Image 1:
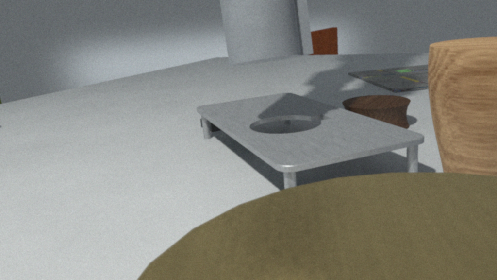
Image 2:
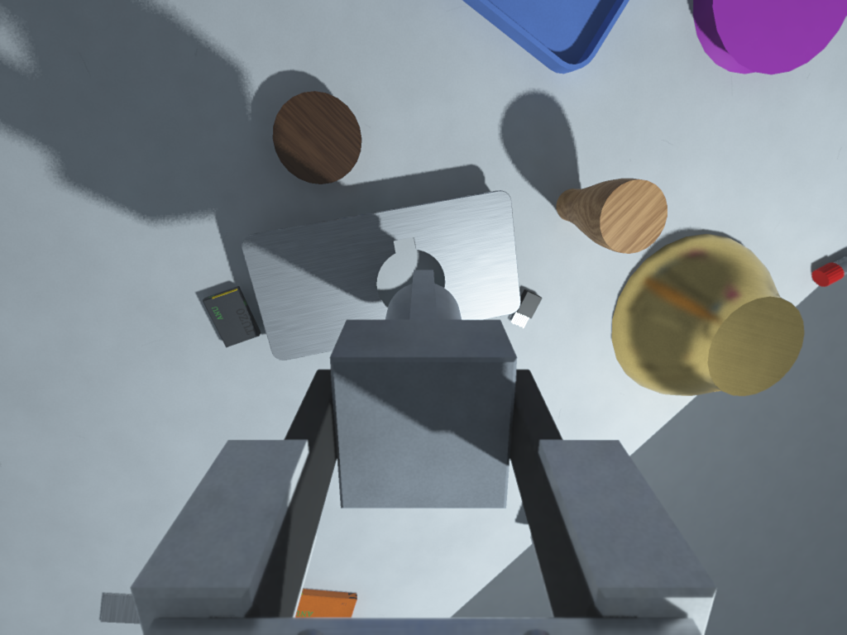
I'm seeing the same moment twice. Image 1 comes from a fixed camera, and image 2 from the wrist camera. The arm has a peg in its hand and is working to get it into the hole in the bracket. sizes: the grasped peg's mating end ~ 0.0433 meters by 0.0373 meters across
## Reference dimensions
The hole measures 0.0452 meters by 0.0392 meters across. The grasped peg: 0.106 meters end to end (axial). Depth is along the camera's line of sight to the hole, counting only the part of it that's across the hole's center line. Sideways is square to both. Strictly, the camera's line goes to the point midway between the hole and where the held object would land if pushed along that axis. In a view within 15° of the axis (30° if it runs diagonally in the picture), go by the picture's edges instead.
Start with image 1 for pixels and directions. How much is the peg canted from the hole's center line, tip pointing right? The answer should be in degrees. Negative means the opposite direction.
3.7
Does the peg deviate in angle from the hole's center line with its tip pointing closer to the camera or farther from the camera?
closer
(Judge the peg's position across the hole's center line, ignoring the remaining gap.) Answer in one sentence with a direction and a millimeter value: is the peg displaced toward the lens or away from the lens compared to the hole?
It is displaced 3.1 mm toward the lens.
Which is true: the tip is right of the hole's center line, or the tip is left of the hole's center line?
left
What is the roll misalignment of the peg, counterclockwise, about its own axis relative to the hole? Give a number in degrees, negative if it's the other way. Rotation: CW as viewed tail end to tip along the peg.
-8.7
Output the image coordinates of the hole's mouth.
(285, 123)
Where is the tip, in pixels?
(265, 60)
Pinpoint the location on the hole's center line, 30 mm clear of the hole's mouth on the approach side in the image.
(281, 68)
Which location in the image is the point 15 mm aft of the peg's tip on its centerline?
(261, 31)
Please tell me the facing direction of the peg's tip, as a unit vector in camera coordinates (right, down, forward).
[0.14, 0.98, 0.12]
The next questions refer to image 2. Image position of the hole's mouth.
(411, 283)
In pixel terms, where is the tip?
(423, 317)
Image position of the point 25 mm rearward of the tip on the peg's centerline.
(423, 336)
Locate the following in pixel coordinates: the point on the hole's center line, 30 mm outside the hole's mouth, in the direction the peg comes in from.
(419, 298)
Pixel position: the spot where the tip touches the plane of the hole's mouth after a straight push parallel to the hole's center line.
(413, 298)
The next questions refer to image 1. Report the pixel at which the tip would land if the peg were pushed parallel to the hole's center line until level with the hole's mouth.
(270, 126)
